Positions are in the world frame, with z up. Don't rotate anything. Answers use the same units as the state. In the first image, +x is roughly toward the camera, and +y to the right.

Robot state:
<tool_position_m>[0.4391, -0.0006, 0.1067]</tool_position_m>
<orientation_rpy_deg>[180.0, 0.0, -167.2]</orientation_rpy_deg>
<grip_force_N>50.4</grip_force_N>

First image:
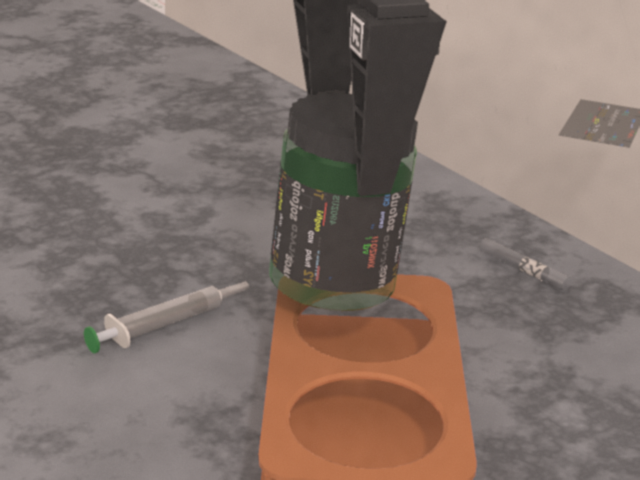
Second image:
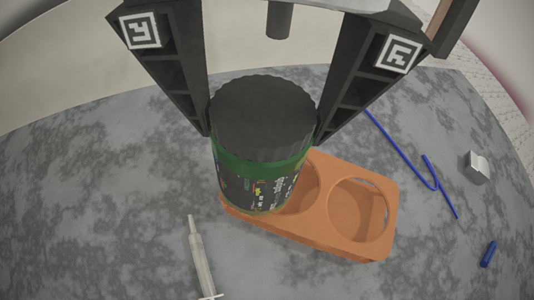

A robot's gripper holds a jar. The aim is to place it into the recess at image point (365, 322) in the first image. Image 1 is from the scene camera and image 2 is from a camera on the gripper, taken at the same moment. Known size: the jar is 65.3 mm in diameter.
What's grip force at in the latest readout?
50.4 N
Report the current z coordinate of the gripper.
0.1067
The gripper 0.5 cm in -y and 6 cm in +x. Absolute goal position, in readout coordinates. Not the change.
[0.4991, -0.0056, 0.1067]
